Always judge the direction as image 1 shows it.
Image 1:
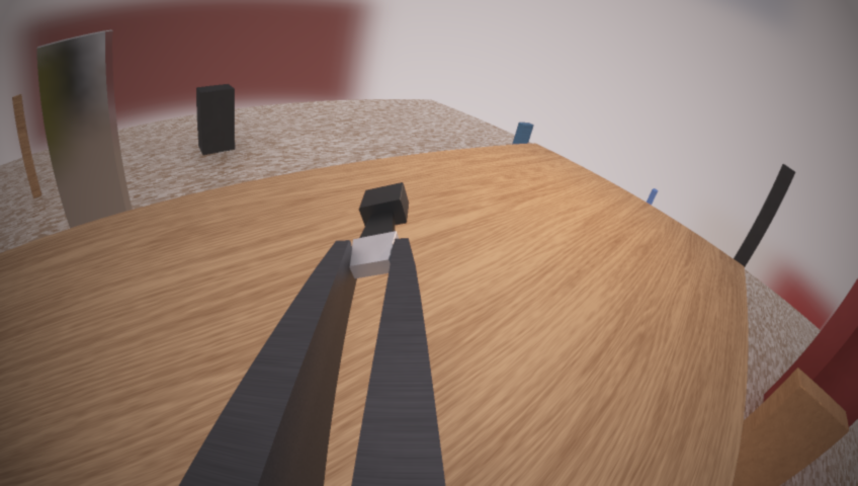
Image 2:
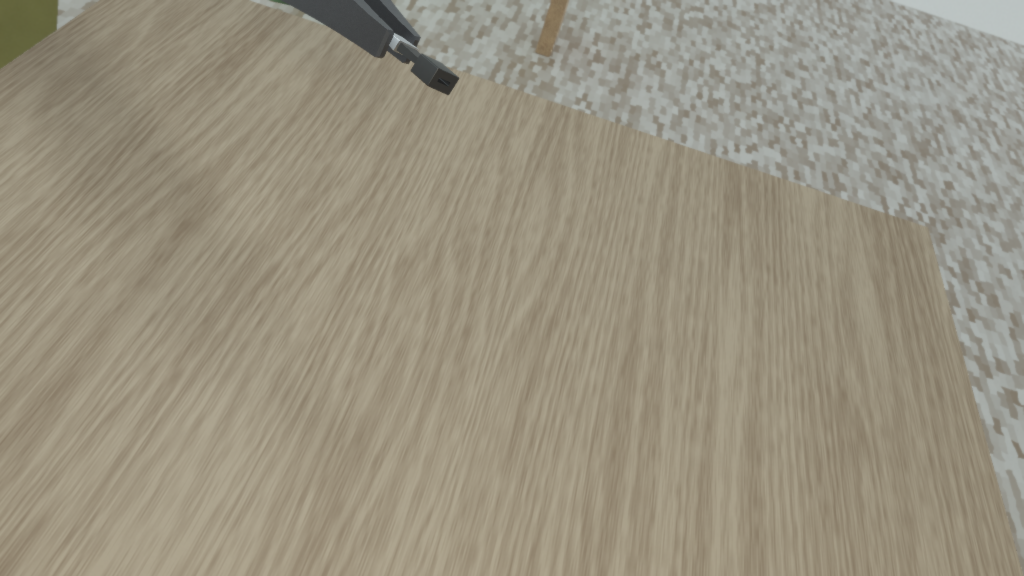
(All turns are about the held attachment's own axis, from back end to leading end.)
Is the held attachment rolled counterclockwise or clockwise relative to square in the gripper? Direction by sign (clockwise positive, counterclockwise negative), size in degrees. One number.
-10
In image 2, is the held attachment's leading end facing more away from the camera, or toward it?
Toward
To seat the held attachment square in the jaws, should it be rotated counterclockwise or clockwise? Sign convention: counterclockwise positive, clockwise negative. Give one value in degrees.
-10
